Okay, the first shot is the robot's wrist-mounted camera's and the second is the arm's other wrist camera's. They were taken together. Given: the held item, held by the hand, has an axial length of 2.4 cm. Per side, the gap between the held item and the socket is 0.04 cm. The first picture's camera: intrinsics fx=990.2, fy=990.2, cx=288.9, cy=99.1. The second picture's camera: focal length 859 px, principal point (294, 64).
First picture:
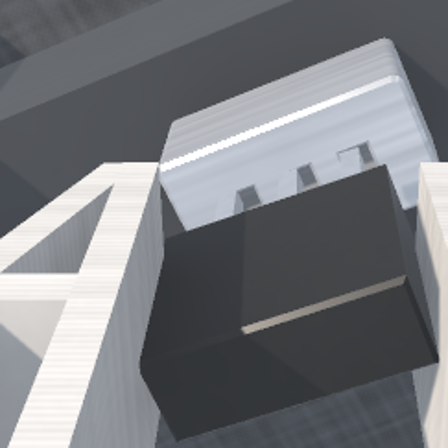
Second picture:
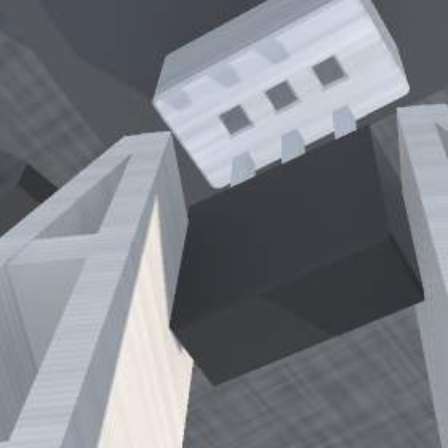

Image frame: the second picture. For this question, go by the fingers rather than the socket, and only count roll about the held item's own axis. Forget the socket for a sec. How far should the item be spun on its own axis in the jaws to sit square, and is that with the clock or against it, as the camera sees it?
21 degrees with the clock
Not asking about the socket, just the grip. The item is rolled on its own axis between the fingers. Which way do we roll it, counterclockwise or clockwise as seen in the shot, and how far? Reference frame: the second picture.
Clockwise, 21°
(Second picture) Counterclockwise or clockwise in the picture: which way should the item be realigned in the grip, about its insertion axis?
clockwise
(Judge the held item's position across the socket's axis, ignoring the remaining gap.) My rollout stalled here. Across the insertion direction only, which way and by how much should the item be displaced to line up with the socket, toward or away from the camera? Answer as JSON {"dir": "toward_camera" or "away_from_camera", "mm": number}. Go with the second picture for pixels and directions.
{"dir": "toward_camera", "mm": 2.2}
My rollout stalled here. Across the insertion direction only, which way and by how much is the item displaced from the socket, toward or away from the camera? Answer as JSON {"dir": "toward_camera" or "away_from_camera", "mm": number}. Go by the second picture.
{"dir": "away_from_camera", "mm": 2.2}
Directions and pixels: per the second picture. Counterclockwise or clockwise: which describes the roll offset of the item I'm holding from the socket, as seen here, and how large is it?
Clockwise, 2°.
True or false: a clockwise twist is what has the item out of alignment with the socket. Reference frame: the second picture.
True
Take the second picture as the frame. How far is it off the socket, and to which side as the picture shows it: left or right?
1.1 mm to the right
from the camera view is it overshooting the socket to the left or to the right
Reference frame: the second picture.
to the right
